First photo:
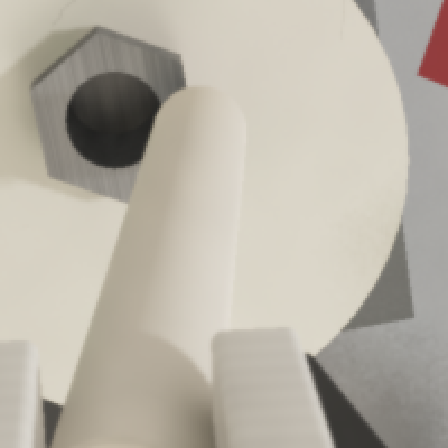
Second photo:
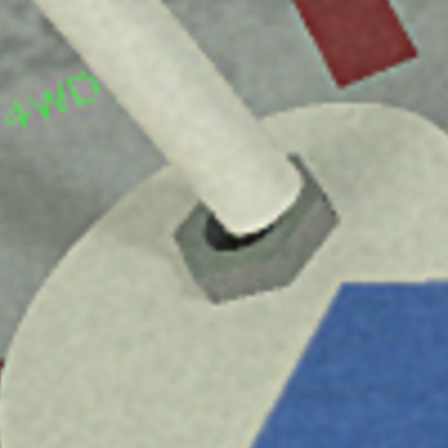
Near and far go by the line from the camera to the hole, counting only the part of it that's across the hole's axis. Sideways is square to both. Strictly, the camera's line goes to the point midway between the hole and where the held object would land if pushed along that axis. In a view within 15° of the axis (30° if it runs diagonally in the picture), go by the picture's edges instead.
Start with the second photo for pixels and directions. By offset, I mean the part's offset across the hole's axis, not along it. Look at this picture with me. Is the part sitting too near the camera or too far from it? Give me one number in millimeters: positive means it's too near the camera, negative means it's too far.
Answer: +10.5 mm
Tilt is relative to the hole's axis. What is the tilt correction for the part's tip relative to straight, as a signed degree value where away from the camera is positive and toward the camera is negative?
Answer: +6°
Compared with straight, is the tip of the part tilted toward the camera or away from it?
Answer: The tip is tilted 6° toward the camera.
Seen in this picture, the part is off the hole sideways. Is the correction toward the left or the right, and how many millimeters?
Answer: Toward the left, 3.0 mm
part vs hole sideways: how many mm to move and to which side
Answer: 3.0 mm, left
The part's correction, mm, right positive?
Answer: -3.0 mm
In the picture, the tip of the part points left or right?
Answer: right
